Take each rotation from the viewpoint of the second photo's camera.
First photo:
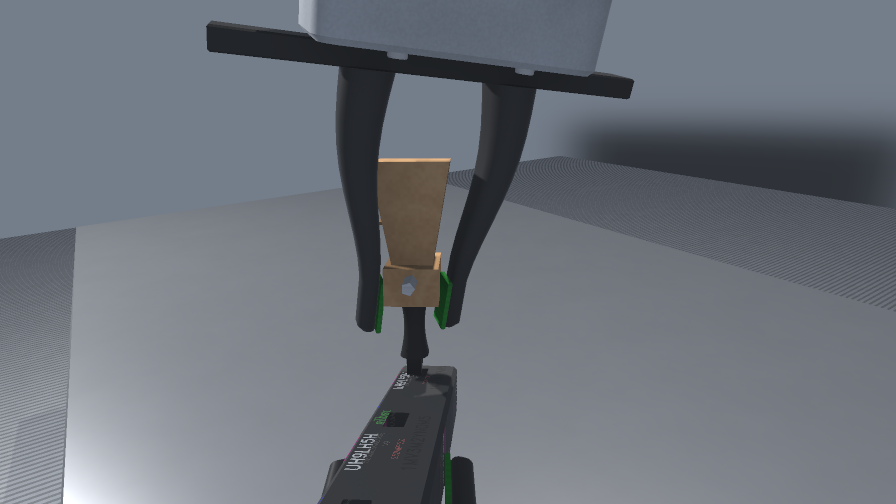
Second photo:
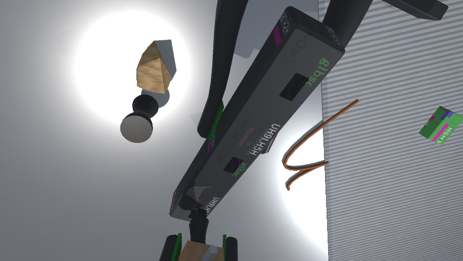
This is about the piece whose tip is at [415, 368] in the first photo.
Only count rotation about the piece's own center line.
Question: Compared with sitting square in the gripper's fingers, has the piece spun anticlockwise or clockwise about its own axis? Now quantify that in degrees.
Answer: 21° clockwise
